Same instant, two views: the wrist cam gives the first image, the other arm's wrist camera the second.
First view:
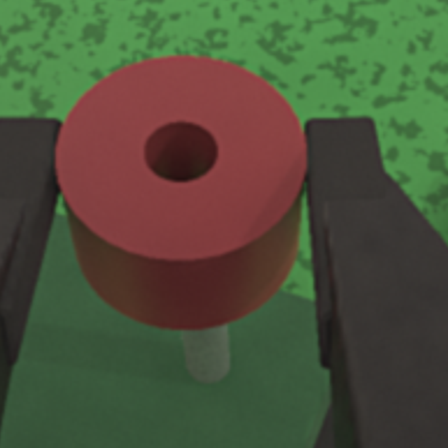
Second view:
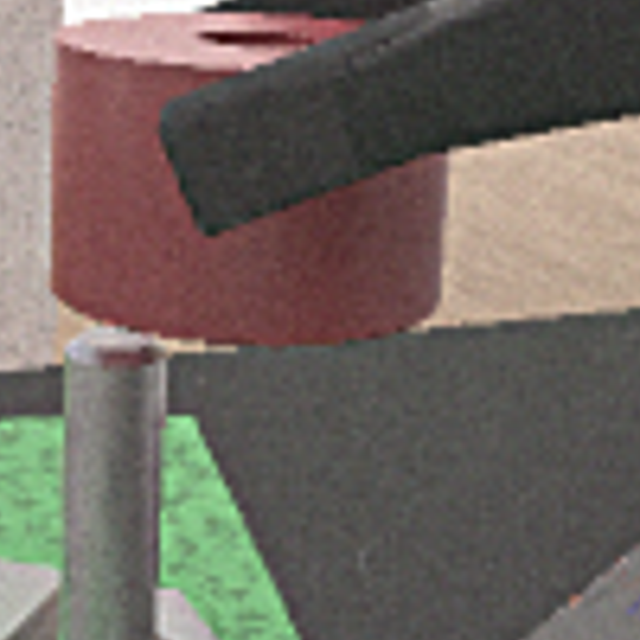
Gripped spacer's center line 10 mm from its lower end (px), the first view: [183, 191]
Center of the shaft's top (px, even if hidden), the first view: [189, 187]
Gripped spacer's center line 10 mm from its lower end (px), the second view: [250, 160]
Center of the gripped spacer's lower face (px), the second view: [245, 290]

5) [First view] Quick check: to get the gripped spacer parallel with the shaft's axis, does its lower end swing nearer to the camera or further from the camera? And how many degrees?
0 degrees
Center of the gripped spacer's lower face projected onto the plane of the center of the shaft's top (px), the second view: [242, 343]
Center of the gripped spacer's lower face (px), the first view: [186, 231]
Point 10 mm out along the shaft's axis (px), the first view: [186, 147]
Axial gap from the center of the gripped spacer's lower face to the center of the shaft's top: 4.2 mm

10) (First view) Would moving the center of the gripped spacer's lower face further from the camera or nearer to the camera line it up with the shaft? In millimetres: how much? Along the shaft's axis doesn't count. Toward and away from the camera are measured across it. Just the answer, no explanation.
9.5 mm further

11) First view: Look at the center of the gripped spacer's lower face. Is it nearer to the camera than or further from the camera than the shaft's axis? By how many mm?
9.5 mm nearer
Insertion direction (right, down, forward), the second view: [-0.04, 0.94, 0.34]

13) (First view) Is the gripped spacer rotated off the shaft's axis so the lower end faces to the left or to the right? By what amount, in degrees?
1 degree left
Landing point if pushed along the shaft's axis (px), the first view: [188, 246]
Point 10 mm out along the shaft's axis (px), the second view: [120, 209]
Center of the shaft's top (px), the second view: [116, 337]
